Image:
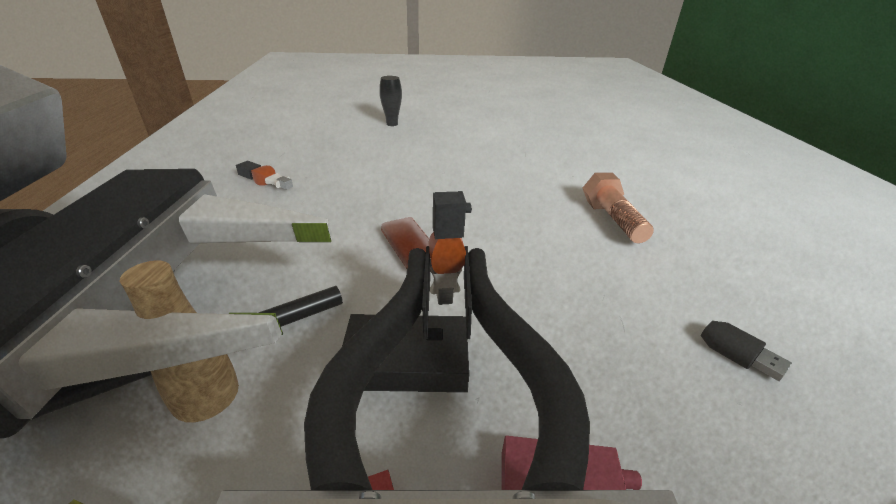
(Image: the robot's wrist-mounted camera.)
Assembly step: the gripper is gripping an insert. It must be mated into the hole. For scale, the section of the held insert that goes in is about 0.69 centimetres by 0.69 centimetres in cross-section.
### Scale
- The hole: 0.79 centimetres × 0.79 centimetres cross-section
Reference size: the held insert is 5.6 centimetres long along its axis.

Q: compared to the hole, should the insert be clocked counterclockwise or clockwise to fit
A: clockwise
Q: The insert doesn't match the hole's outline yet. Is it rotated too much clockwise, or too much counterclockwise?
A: It's rotated too much counterclockwise.
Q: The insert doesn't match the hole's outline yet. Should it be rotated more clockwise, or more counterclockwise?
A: It should be rotated more clockwise.
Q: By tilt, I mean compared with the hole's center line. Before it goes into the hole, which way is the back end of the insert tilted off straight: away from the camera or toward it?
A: The back end is tilted 4° toward the camera.
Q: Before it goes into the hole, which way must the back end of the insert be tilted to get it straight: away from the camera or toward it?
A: The back end must be tilted 4° away from the camera.
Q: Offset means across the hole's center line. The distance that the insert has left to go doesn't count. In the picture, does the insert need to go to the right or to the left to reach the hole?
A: It needs to go to the left.
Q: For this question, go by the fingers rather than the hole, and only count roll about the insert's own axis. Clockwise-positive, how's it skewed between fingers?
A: -8°
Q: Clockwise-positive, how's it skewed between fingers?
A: -8°
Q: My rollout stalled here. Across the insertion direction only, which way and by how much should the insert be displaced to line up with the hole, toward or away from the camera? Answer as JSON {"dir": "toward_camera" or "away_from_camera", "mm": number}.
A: {"dir": "toward_camera", "mm": 11.1}
